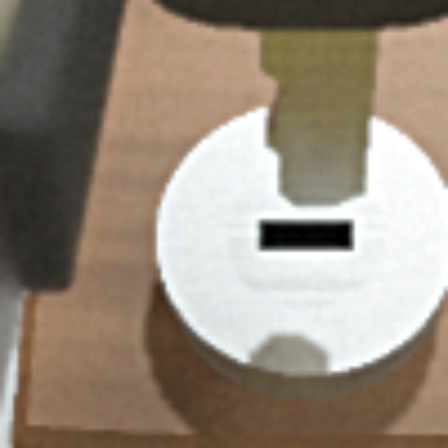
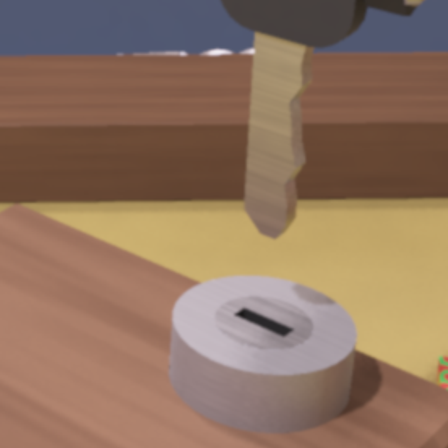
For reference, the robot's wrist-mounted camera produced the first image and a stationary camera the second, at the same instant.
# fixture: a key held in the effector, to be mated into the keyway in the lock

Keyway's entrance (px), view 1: (305, 235)
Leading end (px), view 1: (313, 194)
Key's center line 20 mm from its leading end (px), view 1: (313, 85)
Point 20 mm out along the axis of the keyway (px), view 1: (304, 153)
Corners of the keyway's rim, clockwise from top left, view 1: (257, 219), (354, 219), (354, 250), (256, 249)
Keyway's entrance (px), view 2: (263, 322)
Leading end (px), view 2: (272, 233)
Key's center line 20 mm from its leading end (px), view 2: (281, 109)
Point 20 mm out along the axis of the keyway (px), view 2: (275, 202)
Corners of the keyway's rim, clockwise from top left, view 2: (233, 315), (244, 307), (294, 329), (283, 337)
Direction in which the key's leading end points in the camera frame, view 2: [0.03, 0.91, 0.41]
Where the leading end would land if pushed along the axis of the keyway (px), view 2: (264, 316)
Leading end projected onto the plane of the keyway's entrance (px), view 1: (313, 248)
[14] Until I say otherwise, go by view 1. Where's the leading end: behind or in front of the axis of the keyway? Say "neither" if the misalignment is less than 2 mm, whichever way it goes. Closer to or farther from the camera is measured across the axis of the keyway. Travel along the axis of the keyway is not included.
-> neither
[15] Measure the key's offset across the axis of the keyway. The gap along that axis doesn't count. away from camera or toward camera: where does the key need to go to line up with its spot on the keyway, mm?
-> away from camera, 1.4 mm
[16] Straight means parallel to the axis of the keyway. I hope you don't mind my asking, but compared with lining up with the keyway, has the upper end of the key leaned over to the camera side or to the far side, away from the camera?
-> Far side
